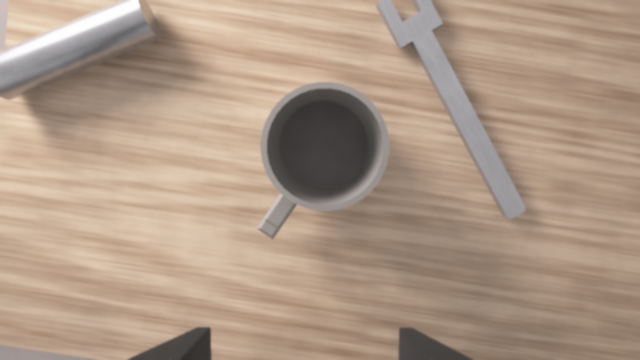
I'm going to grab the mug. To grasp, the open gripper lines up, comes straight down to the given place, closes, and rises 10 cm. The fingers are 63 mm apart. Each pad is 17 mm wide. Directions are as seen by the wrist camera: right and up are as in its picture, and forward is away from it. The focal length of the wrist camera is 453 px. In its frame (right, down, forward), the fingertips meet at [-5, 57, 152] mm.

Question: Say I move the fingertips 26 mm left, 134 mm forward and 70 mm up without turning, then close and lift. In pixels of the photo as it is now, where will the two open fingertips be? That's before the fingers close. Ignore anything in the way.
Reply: [220, 158] and [320, 159]

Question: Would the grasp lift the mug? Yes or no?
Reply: Yes

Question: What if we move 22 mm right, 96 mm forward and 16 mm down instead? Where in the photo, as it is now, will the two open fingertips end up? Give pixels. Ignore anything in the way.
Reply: [293, 313] and [408, 313]

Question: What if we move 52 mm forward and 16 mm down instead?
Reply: [238, 340] and [378, 340]

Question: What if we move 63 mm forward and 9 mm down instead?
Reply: [242, 318] and [375, 319]

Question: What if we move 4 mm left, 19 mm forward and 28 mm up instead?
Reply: [212, 255] and [379, 256]
